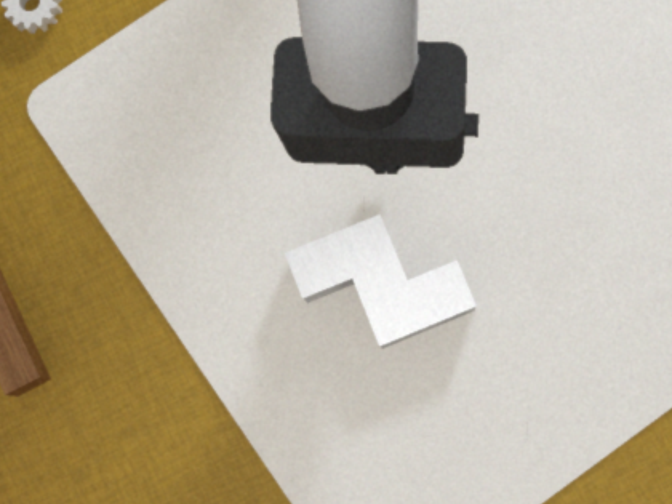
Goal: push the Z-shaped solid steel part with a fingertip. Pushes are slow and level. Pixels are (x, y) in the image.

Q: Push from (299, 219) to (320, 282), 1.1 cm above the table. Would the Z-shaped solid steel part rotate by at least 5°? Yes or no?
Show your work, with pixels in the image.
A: In the image, it goes mostly down.
The center of mass is at (381, 282).
The push's line passes left of the center of mass.
Pushing down, left of the center of mass, turns it counterclockwise.
Answer: Yes
